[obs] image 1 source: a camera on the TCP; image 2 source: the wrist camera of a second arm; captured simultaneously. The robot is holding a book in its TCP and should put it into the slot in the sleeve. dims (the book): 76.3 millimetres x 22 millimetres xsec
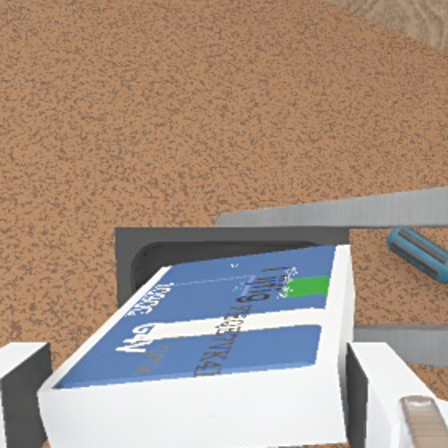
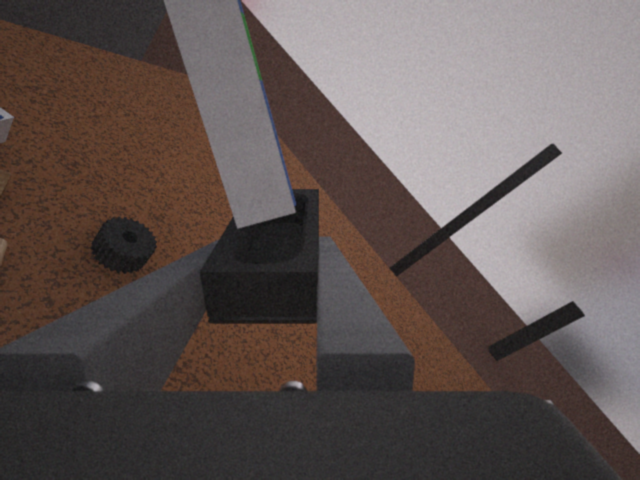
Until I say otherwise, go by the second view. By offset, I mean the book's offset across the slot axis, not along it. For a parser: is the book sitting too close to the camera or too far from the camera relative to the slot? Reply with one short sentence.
It is too close to the camera.
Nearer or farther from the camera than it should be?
nearer
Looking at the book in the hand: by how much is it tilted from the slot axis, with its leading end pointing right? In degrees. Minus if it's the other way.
12.6
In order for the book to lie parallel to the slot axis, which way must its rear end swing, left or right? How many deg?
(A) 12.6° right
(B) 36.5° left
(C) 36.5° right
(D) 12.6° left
A
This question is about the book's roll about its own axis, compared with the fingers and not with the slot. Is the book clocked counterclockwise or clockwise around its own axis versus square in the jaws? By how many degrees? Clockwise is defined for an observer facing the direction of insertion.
9.1° counterclockwise
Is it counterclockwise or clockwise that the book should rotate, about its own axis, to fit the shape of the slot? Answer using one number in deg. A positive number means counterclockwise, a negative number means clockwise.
-8.3
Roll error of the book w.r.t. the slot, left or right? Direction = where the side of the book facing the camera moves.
right
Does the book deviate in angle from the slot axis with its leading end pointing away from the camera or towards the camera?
towards
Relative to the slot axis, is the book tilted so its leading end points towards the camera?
yes
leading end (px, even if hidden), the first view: (256, 280)
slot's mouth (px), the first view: (233, 278)
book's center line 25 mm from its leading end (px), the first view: (246, 300)
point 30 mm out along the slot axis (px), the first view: (233, 281)
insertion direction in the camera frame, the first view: [-0.04, -0.16, 0.99]
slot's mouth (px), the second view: (274, 219)
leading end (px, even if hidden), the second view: (269, 205)
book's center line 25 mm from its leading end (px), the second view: (252, 148)
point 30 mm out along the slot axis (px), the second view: (270, 156)
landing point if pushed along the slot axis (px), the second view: (270, 227)
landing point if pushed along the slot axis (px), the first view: (255, 280)
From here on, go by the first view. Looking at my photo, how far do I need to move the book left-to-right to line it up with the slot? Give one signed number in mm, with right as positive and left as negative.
-9.1 mm
